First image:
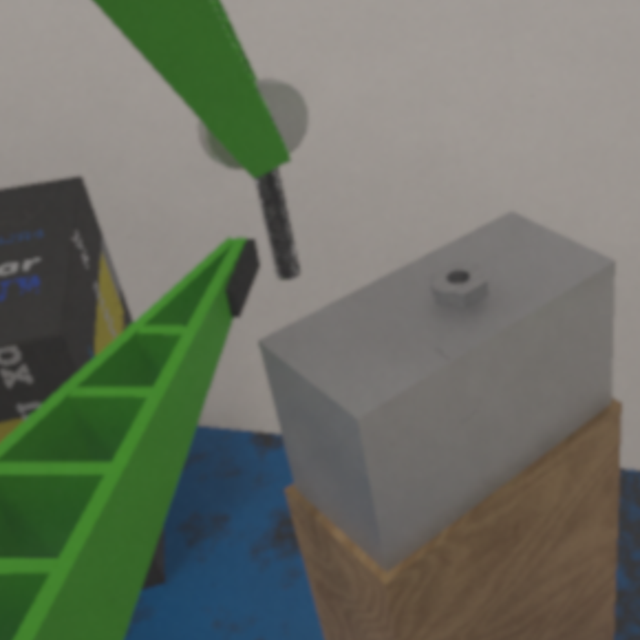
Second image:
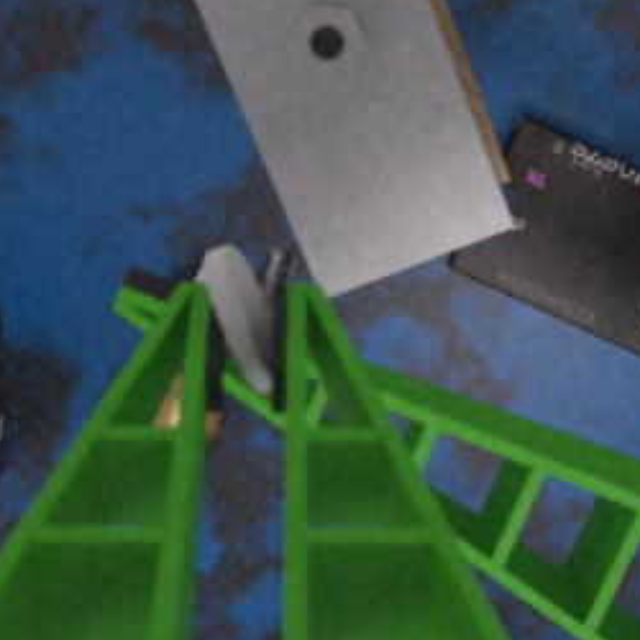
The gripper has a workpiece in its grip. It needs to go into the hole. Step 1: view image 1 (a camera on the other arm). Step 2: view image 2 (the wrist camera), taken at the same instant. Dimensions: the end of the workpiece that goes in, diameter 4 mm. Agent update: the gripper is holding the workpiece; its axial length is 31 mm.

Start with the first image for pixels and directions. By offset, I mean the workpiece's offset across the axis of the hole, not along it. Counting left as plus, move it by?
-26.8 mm
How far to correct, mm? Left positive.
-26.8 mm
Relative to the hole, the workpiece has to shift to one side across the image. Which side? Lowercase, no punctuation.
right
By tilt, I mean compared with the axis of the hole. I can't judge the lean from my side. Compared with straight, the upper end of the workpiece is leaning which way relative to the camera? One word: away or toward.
away
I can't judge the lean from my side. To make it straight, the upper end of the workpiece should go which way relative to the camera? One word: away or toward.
toward
